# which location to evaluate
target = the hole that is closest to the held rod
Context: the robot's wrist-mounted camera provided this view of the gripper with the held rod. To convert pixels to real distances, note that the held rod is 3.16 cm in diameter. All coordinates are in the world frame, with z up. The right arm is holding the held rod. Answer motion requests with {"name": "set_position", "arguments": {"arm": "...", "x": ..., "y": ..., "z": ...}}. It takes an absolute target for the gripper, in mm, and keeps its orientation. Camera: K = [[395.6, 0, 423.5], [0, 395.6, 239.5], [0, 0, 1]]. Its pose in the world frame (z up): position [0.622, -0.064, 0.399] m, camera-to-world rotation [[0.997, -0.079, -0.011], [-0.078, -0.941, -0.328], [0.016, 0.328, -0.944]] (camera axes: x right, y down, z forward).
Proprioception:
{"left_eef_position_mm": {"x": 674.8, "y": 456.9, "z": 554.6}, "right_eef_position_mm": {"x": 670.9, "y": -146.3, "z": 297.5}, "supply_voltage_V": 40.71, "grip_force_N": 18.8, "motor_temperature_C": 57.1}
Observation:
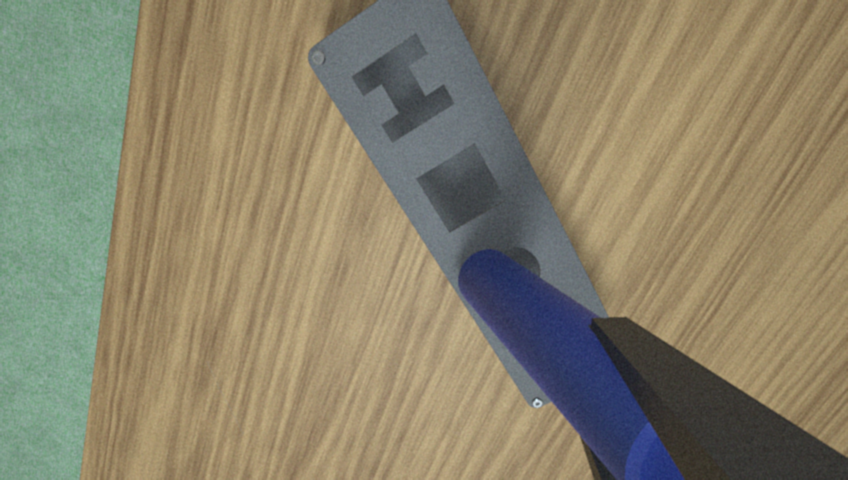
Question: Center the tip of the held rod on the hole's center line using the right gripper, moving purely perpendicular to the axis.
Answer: {"name": "set_position", "arguments": {"arm": "right", "x": 685.6, "y": -148.0, "z": 297.5}}
